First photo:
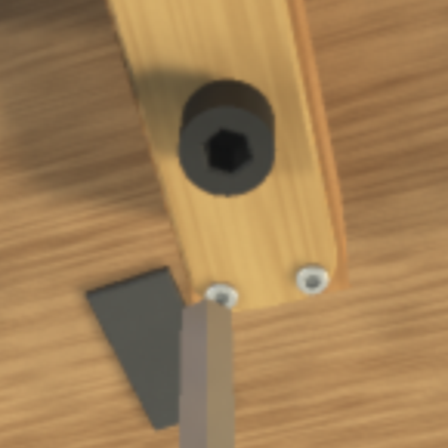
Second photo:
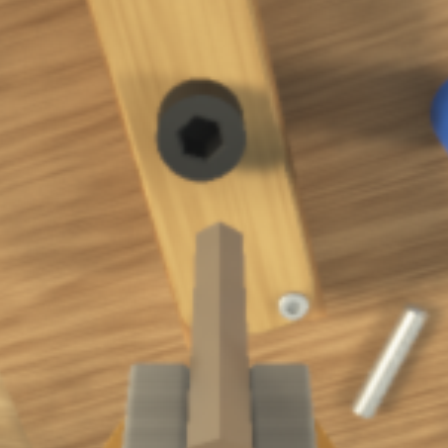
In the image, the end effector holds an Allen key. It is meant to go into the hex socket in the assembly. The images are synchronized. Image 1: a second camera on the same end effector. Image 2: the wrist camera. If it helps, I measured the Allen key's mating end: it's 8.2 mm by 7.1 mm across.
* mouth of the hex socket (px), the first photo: (226, 152)
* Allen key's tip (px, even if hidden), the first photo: (207, 319)
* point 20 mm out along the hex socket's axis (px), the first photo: (224, 211)
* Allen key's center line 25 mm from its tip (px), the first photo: (207, 431)
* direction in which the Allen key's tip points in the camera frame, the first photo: [0.00, -0.69, 0.73]
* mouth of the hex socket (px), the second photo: (201, 139)
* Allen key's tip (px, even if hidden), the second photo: (219, 244)
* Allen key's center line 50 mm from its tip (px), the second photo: (219, 406)
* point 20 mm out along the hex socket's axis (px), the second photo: (203, 177)
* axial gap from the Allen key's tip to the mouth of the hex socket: 50.3 mm
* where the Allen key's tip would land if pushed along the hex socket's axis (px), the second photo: (211, 136)
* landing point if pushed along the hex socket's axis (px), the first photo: (215, 155)

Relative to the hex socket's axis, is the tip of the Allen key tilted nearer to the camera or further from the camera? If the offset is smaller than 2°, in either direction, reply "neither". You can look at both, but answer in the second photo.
neither

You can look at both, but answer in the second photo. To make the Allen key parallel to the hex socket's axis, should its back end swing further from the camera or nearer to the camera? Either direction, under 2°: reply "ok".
ok

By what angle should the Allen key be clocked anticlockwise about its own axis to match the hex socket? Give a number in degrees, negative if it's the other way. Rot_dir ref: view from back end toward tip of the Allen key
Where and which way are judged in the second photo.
14

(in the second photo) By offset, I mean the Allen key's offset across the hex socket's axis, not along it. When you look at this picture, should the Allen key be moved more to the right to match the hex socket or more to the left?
left

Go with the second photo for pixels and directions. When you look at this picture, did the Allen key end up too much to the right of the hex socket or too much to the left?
right

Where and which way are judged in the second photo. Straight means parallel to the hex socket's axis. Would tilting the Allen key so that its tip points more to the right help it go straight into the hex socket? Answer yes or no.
no

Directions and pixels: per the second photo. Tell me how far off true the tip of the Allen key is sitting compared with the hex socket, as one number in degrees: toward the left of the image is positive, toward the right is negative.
-2°
